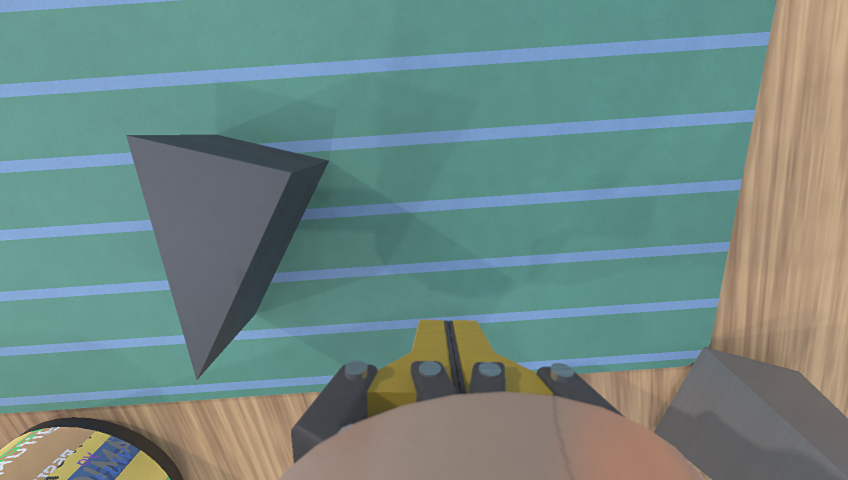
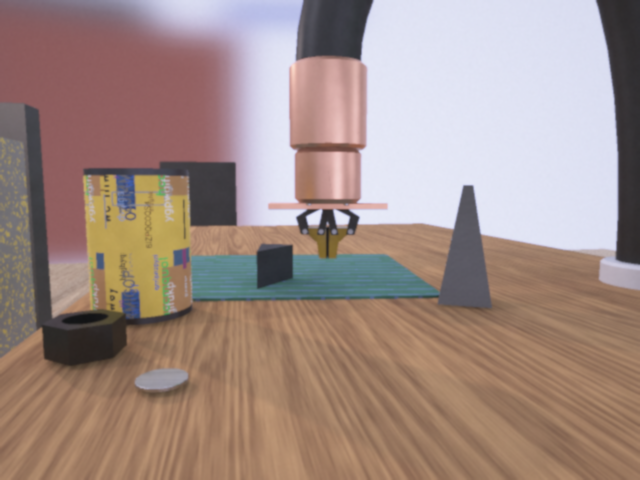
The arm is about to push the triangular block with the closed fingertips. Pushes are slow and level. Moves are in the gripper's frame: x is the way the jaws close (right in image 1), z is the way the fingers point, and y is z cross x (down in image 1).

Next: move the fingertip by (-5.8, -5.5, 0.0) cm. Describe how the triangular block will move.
It slides, and turns counterclockwise by about 50° (seen from above).
